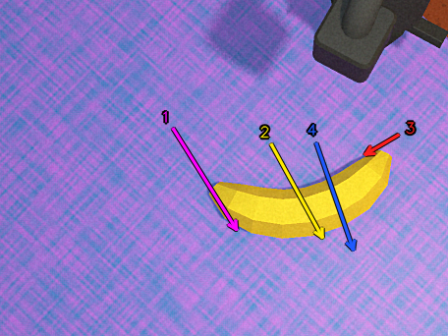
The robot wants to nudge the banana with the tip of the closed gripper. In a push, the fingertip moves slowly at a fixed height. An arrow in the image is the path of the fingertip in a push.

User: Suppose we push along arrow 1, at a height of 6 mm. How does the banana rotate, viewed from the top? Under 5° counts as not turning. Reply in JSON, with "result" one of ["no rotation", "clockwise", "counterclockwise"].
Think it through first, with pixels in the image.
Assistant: The push goes from (173, 128) to (236, 229).
In the image, it goes mostly down.
The center of mass is at (306, 202).
The push's line passes left of the center of mass.
Pushing down, left of the center of mass, turns it counterclockwise.
Answer: {"result": "counterclockwise"}
